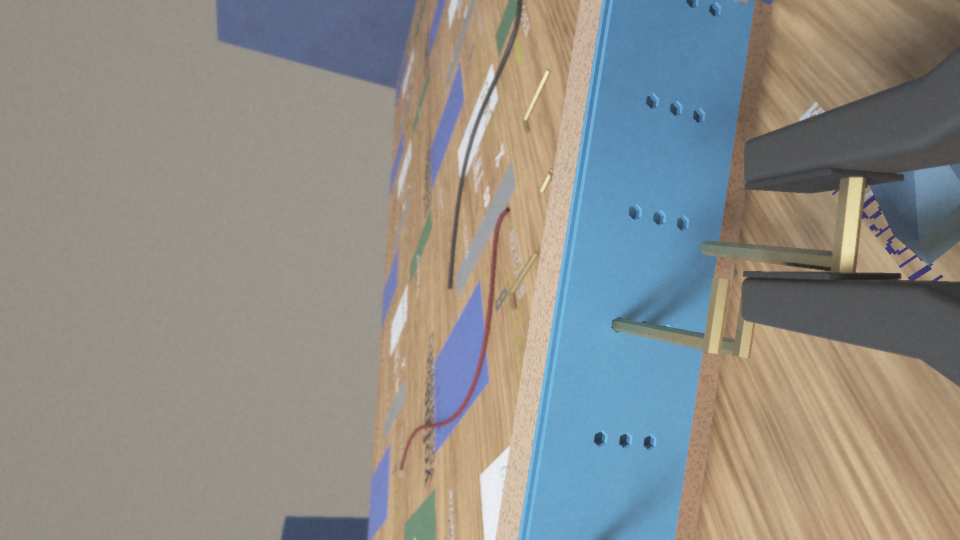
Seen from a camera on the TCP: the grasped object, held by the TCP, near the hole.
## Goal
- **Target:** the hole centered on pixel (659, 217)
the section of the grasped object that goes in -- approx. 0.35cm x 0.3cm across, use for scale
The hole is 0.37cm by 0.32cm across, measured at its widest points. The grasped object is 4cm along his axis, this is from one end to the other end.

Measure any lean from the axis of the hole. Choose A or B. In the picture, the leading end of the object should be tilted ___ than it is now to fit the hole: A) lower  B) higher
A
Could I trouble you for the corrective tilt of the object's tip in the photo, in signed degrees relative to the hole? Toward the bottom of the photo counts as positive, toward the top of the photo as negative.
+4.4°
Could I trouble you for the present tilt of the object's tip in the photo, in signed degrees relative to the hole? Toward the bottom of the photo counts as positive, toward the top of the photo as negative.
-4.4°
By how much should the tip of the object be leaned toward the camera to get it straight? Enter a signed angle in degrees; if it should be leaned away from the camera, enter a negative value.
9.5°
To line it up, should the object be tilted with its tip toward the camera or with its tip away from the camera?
Tilt it 9.5° with its tip toward the camera.
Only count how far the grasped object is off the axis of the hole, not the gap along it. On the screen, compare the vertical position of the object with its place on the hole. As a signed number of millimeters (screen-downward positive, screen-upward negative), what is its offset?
+8.6 mm
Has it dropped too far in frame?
Yes
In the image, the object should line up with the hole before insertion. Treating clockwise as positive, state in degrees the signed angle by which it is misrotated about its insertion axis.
-9.2°
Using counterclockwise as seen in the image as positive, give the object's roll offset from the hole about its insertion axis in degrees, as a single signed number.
9.2
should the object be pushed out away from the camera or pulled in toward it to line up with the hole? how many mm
pushed out away from the camera, 2.8 mm
